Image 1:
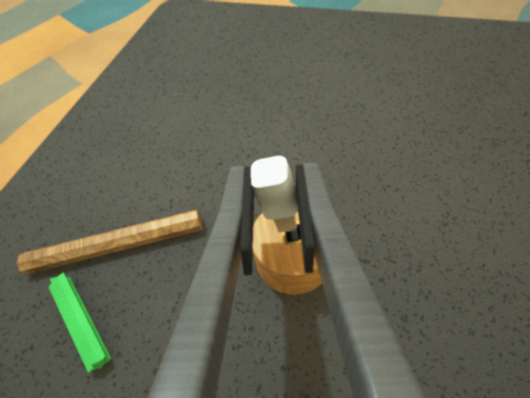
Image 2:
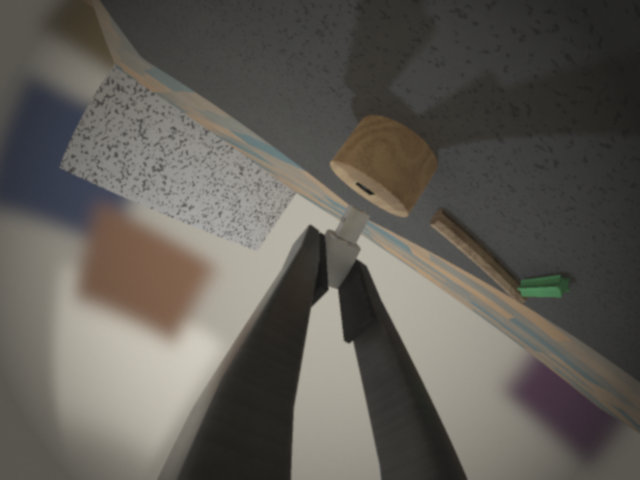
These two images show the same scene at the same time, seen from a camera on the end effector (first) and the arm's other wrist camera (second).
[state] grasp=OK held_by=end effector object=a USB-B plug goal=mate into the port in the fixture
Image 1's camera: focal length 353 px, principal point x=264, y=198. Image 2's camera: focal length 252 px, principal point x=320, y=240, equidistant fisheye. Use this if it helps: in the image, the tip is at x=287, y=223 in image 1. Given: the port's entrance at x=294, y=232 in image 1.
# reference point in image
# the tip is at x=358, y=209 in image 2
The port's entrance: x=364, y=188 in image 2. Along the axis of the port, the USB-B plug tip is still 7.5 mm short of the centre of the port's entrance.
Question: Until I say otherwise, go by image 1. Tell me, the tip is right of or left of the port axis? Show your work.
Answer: Tip at x=287, y=223, port at x=294, y=232
Gap along the axis ≈ 7.5 mm
Pushed straight in, it lands at x=288, y=232
Its miss has a component of 6.5 px left
Scale that way ≈ 2.46 px/mm
Offset = 6.5 / 2.46 = 2.6 mm
=> left
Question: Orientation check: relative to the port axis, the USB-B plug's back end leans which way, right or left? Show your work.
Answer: Tip at x=287, y=223
20 mm back along its center line: x=275, y=190
If it were straight, that would be at x=285, y=193
The difference has a component of 9.9 px left
At about 2.9 px/mm, that's 9.9 / 2.9 = 3.4 mm
Its back end leans asin(3.4 / 20) = 10° that way, so its tip points right
=> left
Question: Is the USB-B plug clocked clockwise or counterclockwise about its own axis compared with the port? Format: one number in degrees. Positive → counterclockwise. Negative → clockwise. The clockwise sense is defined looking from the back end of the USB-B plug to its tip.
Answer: -7
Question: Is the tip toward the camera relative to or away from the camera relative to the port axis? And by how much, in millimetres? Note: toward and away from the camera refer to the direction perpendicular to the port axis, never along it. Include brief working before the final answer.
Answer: Image 1: tip at x=287, y=223, port at x=294, y=232
Image 2: tip at x=358, y=209, port at x=364, y=188
Let g be the gap along the axis, d the offset away from image 1's camera, and s the offset to the right in image 1
s ≈ -2.6 mm
In image 1 it looks 3.5 mm out along the axis: 0.48 g + 0.87 d + 0.02 s = 3.5
In image 2 it looks 7.5 mm out along the axis: 0.98 g + 0.2 d - 0.06 s = 7.5
Solving: g = 7.5 mm, d = -0.1 mm
=> 0.1 mm toward
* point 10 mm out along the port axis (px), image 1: x=294, y=219
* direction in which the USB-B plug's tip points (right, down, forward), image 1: [0.25, 0.63, 0.74]
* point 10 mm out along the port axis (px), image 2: x=349, y=210
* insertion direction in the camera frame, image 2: [0.57, -0.82, -0.06]
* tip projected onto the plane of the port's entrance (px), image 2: x=370, y=193
